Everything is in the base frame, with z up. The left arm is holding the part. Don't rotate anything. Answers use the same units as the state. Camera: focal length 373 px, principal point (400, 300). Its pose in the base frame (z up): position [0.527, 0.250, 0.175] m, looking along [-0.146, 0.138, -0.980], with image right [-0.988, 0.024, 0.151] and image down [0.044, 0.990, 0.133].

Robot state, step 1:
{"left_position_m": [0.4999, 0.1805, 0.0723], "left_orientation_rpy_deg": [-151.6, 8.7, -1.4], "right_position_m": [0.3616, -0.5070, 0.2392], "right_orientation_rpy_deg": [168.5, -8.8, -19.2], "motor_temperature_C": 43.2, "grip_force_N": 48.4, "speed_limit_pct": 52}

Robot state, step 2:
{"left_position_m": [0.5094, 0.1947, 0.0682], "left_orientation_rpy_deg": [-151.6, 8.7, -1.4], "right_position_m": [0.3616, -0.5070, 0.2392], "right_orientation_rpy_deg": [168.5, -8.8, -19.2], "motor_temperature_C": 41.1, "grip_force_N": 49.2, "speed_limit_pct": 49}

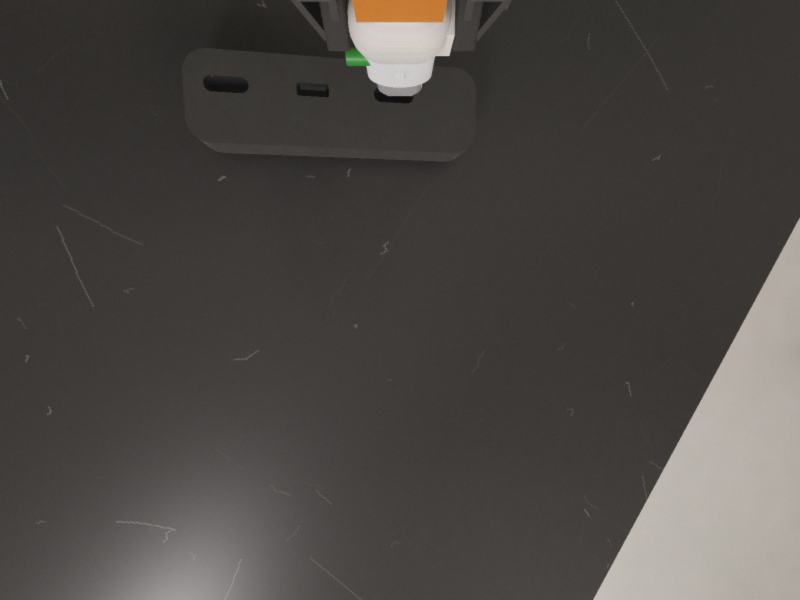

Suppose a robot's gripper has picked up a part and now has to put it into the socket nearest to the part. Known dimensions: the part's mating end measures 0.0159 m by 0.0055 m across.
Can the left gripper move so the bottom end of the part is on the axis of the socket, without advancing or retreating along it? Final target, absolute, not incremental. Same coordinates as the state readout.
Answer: [0.5096, 0.1912, 0.0682]

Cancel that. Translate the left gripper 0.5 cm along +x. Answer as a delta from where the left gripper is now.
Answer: [0.0050, 0.0000, 0.0000]
